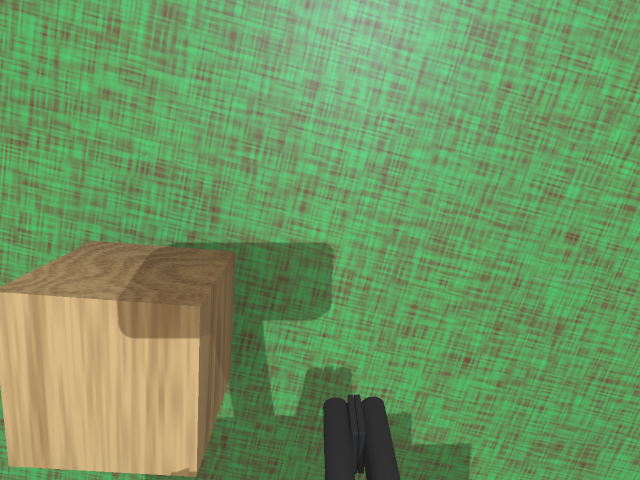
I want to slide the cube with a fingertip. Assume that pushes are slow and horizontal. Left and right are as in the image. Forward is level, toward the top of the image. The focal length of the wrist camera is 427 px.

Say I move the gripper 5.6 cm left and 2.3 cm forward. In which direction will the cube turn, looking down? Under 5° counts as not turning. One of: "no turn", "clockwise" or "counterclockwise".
counterclockwise

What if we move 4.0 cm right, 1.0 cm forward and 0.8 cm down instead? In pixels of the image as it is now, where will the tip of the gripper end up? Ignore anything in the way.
(477, 369)

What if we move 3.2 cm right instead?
(455, 412)
